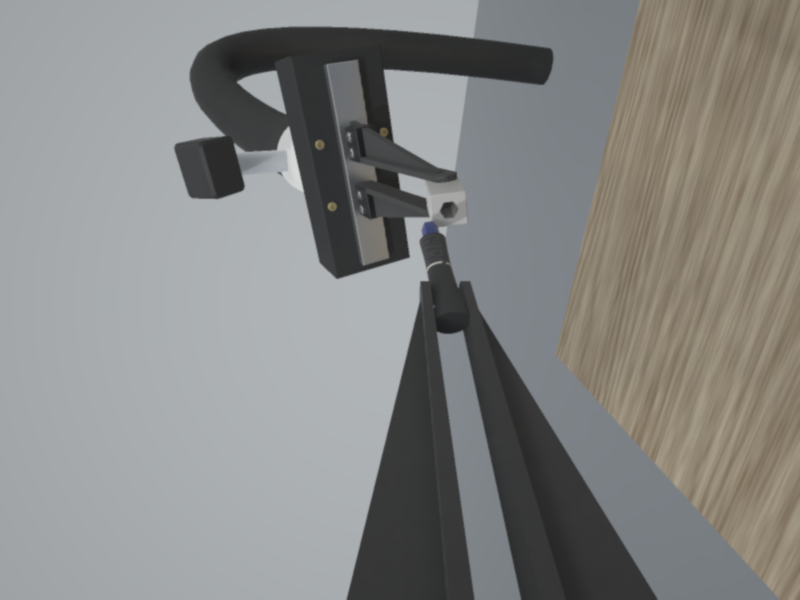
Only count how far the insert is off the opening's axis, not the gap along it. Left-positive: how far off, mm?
8 mm
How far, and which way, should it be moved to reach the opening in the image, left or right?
8 mm right
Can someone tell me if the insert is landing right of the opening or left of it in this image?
It's landing left of it.
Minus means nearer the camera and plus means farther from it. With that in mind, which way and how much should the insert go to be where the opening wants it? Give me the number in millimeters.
-3 mm
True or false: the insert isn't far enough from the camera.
False
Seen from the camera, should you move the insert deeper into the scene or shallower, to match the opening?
Shallower
